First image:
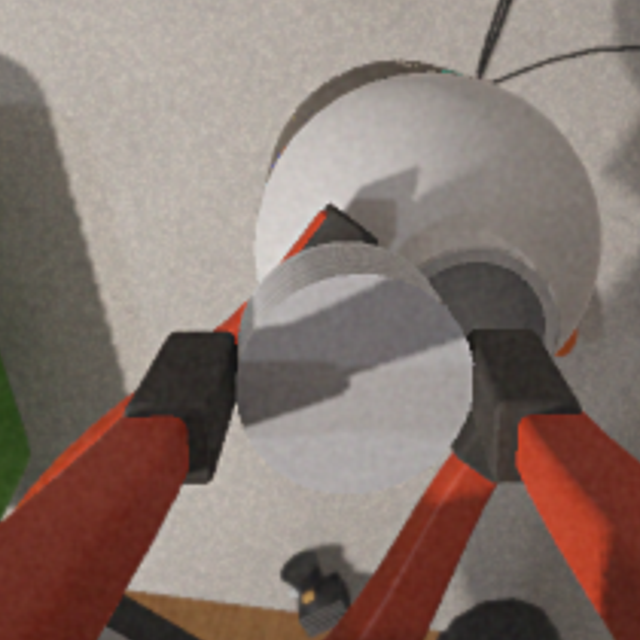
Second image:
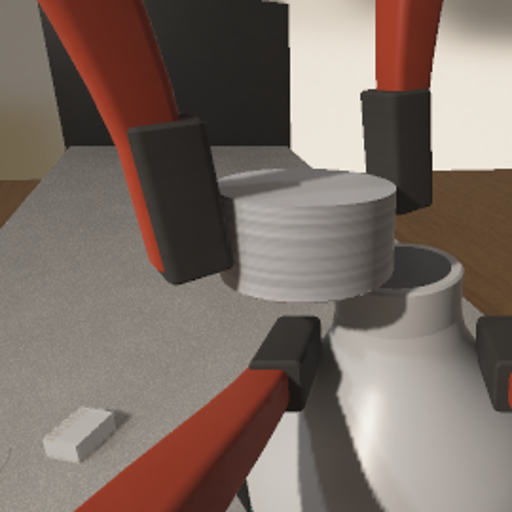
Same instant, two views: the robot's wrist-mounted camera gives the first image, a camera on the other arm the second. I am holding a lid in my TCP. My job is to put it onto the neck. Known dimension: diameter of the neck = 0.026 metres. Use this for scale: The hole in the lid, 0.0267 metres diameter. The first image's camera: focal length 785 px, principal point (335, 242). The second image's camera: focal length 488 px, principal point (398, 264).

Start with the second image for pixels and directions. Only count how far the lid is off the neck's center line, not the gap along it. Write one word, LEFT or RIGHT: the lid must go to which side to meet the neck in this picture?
RIGHT
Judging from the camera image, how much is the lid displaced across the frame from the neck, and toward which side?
16.5 mm toward the left
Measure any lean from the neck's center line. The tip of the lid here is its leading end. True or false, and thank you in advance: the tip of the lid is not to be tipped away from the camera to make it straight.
False
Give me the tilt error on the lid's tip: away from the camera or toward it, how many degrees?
Toward the camera, 2°
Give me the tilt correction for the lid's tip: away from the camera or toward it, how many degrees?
Away from the camera, 2°
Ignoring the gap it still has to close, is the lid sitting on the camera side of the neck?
Yes
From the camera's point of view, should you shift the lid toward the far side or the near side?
The far side
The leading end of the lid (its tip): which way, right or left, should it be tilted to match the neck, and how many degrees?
Right, 3°
